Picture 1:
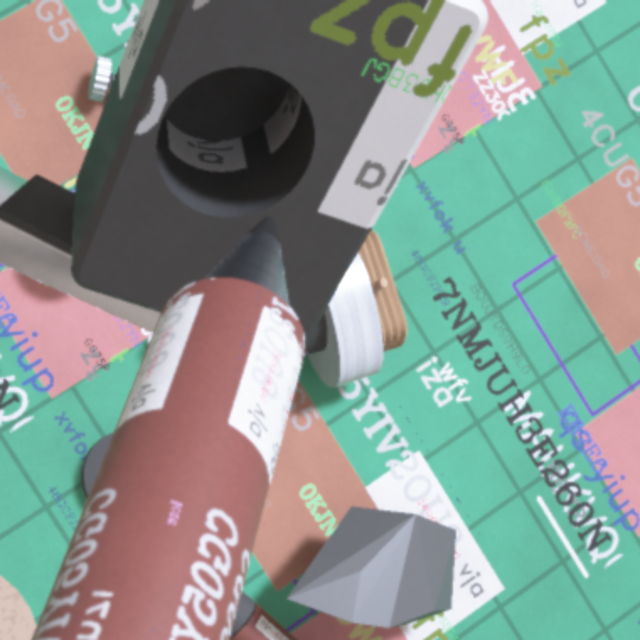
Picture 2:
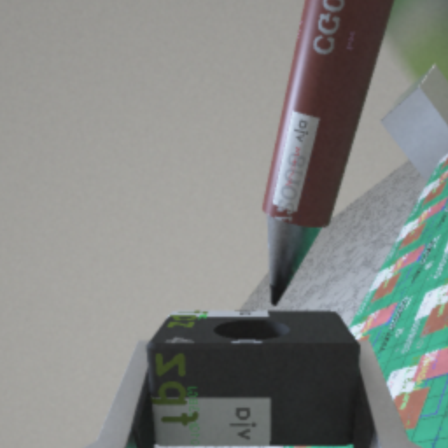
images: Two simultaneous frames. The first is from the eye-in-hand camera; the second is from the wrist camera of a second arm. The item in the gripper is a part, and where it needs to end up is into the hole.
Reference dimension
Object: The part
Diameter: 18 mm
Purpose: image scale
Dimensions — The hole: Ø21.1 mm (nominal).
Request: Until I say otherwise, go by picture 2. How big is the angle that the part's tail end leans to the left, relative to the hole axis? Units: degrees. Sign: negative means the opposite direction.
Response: -12
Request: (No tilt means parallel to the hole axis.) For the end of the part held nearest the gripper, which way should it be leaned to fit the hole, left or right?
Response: left
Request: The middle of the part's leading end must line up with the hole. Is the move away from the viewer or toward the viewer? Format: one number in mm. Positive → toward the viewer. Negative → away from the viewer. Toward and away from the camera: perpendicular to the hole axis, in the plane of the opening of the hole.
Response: 7.4
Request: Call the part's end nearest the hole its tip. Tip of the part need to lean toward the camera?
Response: Yes
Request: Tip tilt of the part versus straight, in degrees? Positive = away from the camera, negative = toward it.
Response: +12°
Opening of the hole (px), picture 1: [235, 145]
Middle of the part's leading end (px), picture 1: [269, 221]
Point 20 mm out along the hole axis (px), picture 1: [248, 214]
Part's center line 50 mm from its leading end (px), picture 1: [184, 479]
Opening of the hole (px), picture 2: [251, 329]
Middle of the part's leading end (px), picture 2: [273, 304]
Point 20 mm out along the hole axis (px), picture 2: [251, 255]
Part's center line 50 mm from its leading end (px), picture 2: [322, 109]
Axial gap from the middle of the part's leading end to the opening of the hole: 5.3 mm
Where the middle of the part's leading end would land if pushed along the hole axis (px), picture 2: [273, 322]
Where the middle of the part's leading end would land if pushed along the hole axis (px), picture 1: [265, 203]
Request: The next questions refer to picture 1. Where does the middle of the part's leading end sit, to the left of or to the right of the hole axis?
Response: Right
